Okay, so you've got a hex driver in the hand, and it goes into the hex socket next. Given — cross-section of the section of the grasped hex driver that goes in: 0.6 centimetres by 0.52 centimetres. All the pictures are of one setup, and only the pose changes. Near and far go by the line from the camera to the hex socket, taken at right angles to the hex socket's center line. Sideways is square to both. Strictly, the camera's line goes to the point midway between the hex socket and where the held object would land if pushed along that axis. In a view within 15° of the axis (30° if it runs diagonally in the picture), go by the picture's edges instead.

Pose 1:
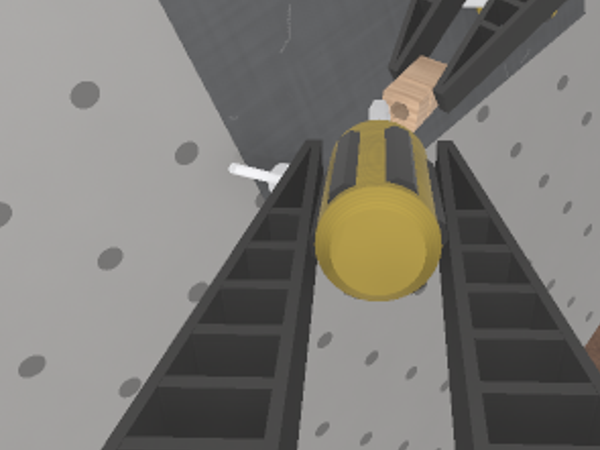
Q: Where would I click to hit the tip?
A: (379, 107)
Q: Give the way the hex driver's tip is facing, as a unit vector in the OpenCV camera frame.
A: [0.03, -0.29, 0.96]

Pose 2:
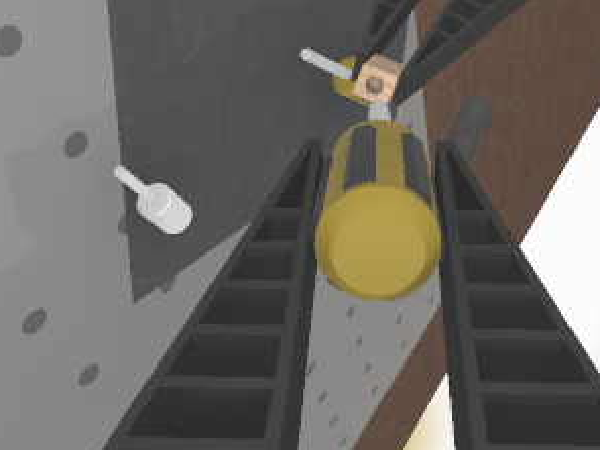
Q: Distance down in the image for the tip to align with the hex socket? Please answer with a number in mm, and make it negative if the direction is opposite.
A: -2.9
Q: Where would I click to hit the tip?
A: (379, 107)
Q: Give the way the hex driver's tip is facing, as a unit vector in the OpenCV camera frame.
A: [0.03, -0.29, 0.96]

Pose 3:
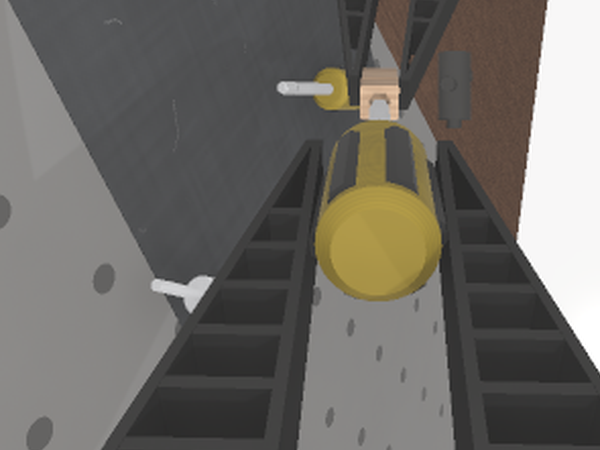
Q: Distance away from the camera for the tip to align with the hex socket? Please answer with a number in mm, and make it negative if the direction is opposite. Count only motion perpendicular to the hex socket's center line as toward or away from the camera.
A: 0.0
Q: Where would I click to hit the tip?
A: (379, 107)
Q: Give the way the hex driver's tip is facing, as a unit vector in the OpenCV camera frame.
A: [0.03, -0.29, 0.96]

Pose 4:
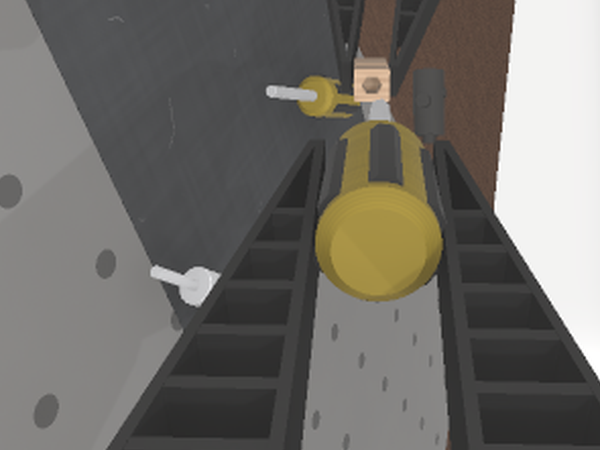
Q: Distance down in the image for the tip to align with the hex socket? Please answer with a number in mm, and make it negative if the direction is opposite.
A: -2.1
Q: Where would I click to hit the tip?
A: (379, 107)
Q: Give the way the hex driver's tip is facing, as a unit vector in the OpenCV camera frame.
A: [0.03, -0.29, 0.96]
